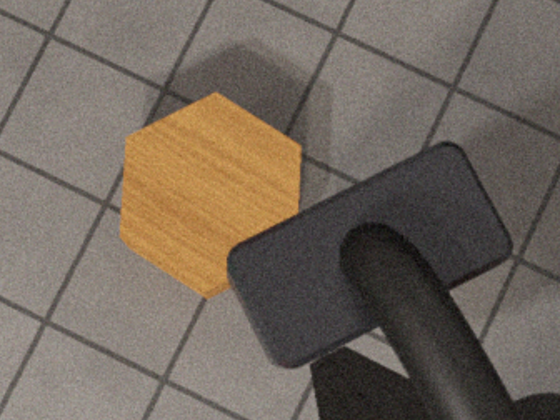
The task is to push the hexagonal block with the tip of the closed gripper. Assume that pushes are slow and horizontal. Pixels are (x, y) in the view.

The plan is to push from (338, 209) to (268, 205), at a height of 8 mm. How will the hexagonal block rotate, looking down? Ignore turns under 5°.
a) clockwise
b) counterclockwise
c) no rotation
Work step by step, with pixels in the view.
In the view, it goes mostly left.
The center of mass is at (211, 199). Projected to the push's height, it's at (212, 203).
The push's line passes through the center of mass.
Pushing left, through the center of mass, slides it with almost no turn.
Answer: c
